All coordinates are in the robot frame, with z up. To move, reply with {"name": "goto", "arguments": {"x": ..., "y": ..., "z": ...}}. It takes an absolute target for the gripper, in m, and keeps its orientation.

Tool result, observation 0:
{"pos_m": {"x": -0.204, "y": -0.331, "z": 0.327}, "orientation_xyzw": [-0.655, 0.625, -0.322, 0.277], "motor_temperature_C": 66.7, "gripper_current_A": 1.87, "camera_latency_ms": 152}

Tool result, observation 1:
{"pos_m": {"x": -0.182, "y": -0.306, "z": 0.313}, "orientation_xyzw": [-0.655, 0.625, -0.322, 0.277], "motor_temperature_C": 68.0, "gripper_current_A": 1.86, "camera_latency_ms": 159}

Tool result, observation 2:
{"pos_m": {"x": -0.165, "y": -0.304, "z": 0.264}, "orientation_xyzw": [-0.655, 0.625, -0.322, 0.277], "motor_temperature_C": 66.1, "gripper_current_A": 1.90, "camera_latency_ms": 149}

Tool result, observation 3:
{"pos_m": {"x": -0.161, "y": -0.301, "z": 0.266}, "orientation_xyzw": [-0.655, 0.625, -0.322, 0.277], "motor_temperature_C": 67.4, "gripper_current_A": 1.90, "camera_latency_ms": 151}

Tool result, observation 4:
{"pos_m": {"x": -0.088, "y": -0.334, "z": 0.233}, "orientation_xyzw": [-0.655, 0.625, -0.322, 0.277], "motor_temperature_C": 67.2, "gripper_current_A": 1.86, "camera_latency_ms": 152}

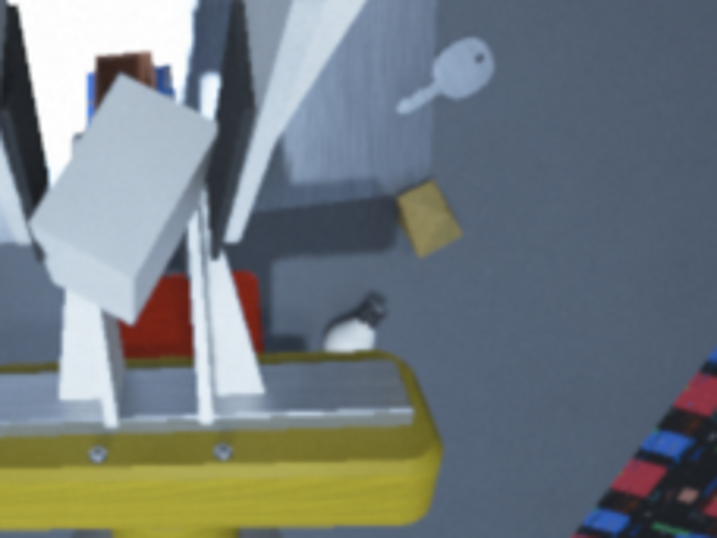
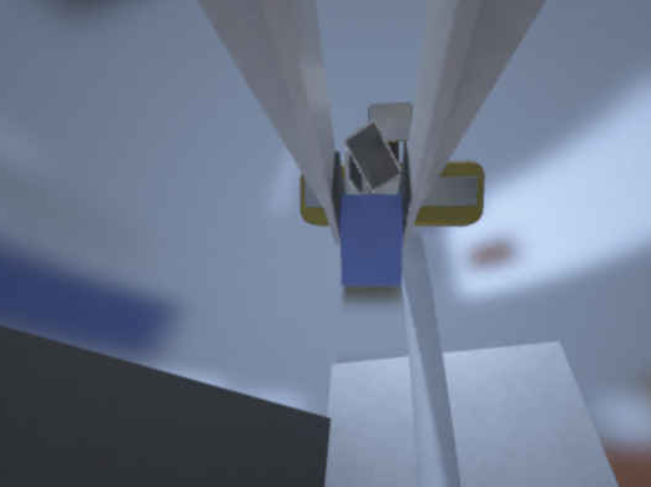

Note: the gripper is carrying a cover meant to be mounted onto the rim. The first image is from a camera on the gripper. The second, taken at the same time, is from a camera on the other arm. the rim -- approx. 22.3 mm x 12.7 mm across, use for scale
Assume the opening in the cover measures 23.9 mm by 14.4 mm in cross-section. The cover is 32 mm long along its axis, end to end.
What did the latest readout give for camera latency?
152 ms
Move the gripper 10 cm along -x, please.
{"name": "goto", "arguments": {"x": -0.188, "y": -0.334, "z": 0.233}}
